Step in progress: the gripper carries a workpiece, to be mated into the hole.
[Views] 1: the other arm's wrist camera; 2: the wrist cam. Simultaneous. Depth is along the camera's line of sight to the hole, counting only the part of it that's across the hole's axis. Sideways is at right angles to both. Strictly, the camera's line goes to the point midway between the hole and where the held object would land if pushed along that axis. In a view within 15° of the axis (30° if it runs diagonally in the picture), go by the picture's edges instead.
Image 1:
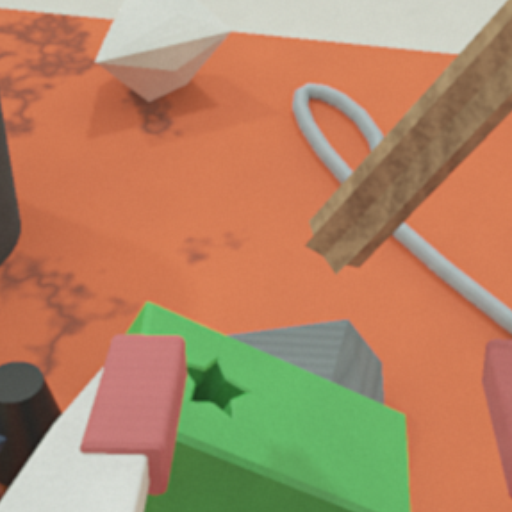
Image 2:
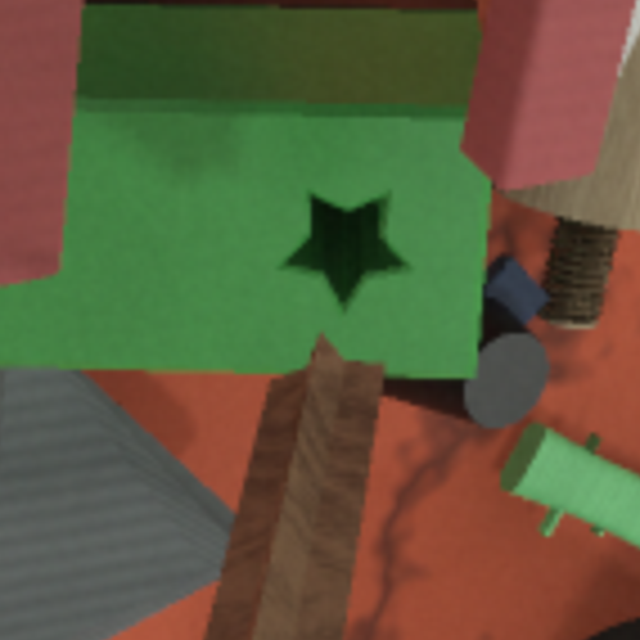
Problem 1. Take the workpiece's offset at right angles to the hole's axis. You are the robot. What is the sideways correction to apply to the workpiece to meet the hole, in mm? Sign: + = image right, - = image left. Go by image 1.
-1.0 mm
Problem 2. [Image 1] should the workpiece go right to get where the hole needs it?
no
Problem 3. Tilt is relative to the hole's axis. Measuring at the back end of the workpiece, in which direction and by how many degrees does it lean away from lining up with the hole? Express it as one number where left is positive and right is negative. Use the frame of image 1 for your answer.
-5°
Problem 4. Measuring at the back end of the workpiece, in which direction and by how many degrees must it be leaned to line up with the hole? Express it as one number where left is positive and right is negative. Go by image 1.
+5°
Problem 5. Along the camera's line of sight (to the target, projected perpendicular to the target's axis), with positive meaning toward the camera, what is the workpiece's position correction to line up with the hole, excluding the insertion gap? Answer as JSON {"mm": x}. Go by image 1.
{"mm": 1.5}
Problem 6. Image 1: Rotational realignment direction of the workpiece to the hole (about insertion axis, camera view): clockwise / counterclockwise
counterclockwise
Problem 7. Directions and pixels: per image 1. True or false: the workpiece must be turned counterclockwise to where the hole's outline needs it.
True
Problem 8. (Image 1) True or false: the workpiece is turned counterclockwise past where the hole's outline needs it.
False
